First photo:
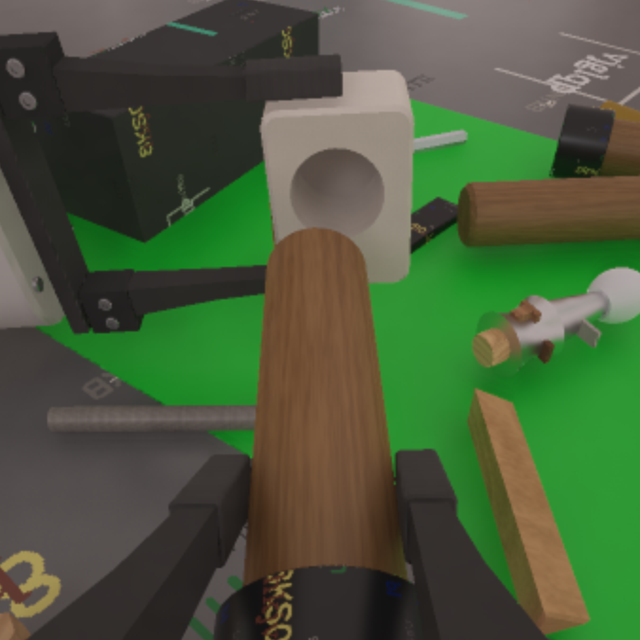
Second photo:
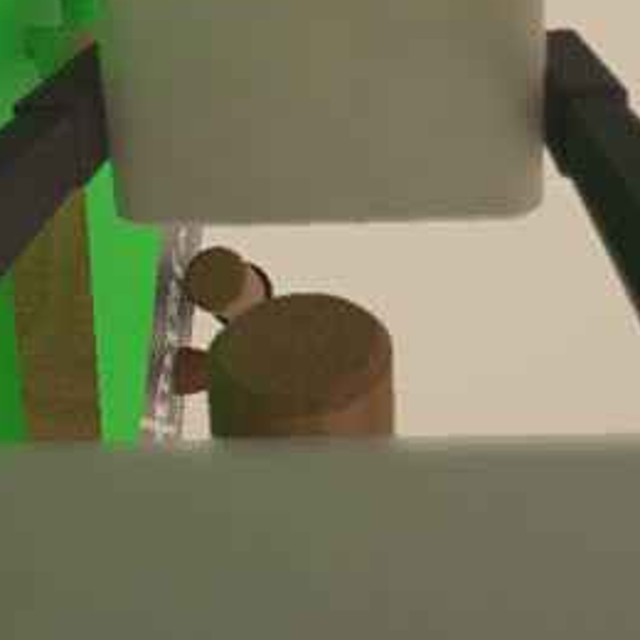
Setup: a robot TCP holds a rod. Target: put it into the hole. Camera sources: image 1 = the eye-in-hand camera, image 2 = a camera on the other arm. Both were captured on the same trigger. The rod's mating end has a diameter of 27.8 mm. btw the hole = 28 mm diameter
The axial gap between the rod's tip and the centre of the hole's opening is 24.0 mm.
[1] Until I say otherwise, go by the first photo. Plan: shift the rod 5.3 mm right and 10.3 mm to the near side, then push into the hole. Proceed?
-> No. Tilt the rod's back end 3 degrees left, pivoting on its tip. Then make that move, and push it straight in.

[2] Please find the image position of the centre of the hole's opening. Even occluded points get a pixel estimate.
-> [337, 195]

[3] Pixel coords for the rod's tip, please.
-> [316, 269]

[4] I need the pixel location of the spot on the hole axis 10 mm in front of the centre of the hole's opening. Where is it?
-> [337, 212]

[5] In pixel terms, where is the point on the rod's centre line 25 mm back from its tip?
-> [318, 323]

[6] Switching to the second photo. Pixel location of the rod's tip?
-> [298, 338]

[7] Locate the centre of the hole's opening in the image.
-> [360, 166]

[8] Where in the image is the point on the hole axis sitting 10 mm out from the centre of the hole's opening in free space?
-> [362, 228]

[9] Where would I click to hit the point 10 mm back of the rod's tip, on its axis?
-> [302, 397]

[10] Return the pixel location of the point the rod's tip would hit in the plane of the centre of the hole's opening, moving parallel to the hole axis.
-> [290, 184]

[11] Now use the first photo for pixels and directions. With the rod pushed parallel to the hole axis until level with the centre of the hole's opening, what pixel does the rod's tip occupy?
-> [318, 227]

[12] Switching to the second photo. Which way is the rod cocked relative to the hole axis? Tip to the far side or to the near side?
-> near side
